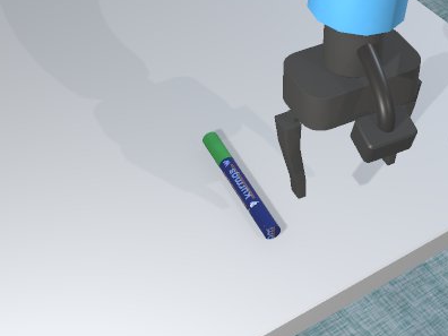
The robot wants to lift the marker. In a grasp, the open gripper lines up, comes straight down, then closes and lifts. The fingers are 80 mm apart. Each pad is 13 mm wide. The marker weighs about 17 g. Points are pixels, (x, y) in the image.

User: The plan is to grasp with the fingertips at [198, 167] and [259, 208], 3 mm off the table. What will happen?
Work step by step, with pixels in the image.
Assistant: Way in: a finger hits the marker at [255, 201].
Answer: A finger hits the marker on the way in.
